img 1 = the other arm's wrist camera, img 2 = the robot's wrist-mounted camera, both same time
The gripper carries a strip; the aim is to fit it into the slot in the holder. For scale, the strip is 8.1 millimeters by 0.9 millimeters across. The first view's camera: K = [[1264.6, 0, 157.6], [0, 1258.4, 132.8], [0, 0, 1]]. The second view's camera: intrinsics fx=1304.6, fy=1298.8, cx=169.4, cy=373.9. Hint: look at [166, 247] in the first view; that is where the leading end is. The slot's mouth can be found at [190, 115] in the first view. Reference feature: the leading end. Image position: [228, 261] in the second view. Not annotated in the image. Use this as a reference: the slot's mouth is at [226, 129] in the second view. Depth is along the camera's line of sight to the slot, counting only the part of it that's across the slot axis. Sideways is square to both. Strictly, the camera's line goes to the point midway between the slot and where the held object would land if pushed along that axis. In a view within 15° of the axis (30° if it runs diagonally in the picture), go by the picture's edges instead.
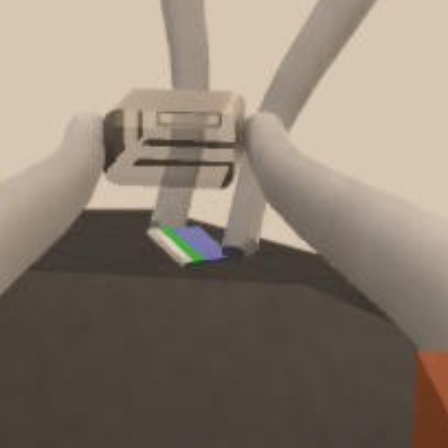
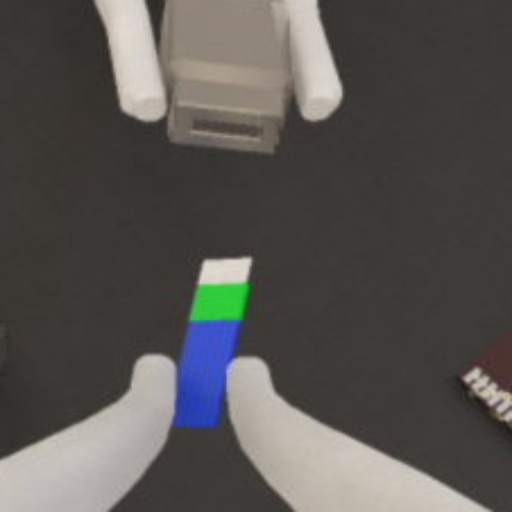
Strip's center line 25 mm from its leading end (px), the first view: [211, 242]
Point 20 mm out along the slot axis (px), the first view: [207, 90]
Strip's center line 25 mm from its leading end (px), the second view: [191, 416]
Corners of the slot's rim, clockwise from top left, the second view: [193, 120], [262, 127], [258, 139], [190, 131]
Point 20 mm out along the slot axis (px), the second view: [228, 241]
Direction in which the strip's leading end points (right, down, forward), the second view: [0.23, -0.91, 0.36]
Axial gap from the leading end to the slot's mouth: 3.7 mm
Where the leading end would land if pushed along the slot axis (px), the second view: [228, 242]
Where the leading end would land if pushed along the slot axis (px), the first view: [162, 254]

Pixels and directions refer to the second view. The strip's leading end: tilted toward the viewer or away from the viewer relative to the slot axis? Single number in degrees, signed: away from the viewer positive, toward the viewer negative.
-13

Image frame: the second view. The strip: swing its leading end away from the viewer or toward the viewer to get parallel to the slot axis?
Away

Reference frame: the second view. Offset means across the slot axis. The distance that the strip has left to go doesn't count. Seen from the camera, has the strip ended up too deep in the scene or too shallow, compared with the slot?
Too deep

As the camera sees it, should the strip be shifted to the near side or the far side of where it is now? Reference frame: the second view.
the near side

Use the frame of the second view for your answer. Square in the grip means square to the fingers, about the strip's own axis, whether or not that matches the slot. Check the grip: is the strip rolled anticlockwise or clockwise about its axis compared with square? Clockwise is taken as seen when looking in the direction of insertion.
Anticlockwise

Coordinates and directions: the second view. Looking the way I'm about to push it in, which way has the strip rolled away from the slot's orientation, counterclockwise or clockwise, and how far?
Counterclockwise, 37°.

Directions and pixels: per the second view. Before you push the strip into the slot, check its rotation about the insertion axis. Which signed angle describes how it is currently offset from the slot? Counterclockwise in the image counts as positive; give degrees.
+37°

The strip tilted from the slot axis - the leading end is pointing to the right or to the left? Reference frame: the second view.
Right

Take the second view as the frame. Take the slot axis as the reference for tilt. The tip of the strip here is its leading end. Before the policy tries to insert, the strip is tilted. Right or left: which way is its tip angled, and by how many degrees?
Right, 13 degrees

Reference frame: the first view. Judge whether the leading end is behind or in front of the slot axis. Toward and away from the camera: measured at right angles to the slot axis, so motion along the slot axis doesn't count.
Behind

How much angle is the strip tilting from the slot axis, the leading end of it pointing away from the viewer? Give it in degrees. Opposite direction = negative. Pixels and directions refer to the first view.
-9

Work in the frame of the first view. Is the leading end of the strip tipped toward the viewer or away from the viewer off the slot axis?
Toward
